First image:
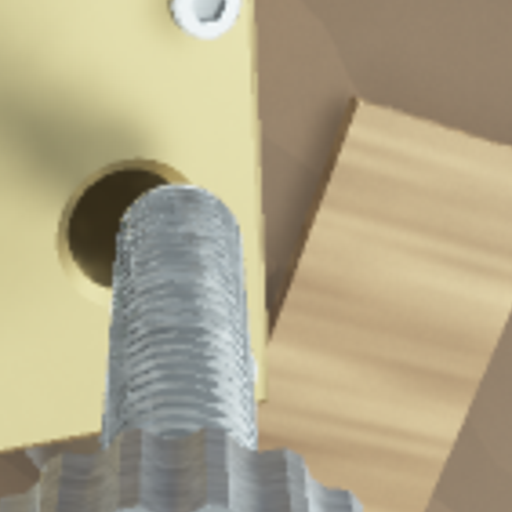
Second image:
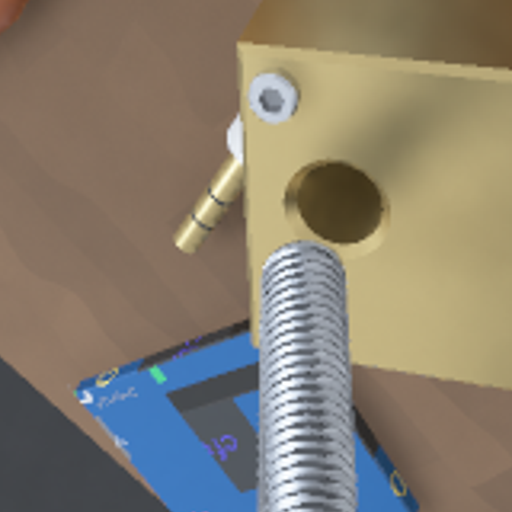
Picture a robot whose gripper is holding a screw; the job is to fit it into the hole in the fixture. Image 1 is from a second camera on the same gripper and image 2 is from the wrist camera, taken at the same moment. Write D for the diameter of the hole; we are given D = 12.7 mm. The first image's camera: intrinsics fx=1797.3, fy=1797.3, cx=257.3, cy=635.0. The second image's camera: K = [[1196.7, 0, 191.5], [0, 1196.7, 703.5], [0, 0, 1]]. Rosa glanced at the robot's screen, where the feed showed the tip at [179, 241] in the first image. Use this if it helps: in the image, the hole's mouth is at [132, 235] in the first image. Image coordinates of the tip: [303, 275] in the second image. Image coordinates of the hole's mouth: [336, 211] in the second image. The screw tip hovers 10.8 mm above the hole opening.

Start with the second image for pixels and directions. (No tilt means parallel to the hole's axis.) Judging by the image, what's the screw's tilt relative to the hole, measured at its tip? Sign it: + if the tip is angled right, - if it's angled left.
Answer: -16°
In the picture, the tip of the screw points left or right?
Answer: left
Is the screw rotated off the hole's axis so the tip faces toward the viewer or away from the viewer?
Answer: Away
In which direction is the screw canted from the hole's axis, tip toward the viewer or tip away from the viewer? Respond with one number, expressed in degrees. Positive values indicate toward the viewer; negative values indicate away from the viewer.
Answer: -6
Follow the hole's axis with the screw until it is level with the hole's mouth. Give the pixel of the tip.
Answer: [324, 228]
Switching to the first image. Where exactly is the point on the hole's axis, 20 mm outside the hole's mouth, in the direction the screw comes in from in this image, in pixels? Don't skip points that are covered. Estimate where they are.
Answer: [193, 310]
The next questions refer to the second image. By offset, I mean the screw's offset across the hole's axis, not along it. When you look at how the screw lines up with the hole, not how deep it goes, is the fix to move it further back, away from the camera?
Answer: No
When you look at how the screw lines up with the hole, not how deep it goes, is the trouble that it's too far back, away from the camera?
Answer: Yes
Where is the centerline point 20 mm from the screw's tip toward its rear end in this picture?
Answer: [305, 372]
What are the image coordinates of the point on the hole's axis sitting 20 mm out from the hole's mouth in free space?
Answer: [295, 299]
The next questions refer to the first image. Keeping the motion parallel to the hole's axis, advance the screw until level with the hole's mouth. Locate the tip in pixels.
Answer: [147, 203]
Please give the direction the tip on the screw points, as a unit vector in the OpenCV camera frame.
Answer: [-0.04, -0.56, 0.83]
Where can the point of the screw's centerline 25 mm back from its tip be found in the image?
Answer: [179, 354]
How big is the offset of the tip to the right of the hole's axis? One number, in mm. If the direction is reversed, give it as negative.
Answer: 1.6
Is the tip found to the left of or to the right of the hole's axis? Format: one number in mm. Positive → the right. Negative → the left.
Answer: 1.6
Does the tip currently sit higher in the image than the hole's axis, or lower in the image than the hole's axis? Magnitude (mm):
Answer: 3.1 mm higher
